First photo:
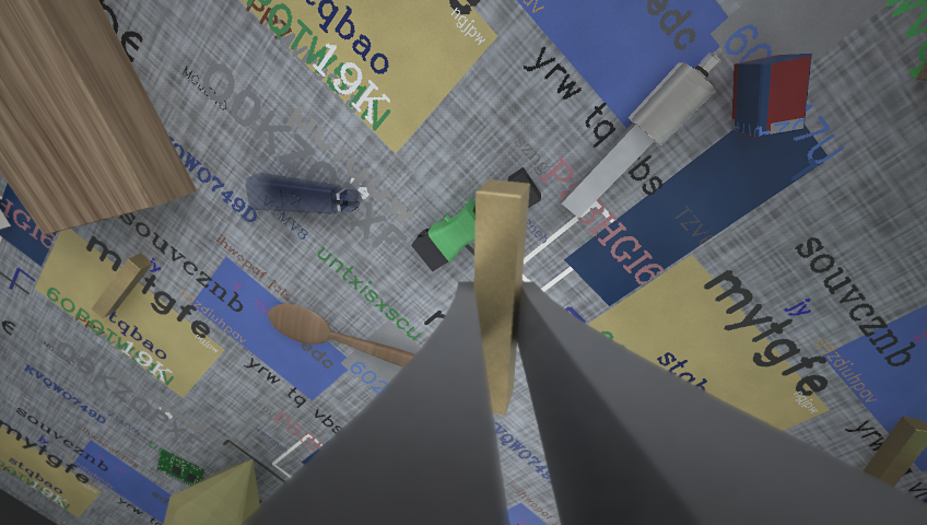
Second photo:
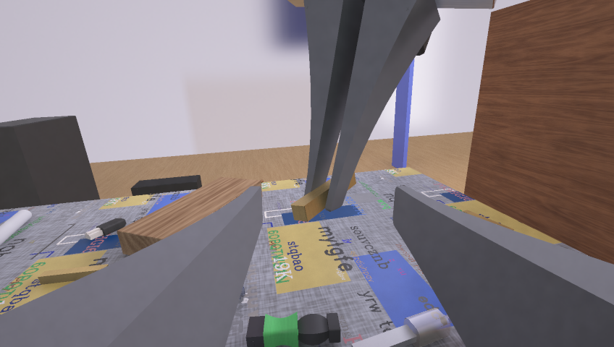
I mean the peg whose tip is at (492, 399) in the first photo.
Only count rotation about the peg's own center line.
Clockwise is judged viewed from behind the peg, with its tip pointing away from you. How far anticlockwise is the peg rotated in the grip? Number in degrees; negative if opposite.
-19
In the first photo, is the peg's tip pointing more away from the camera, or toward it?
Away
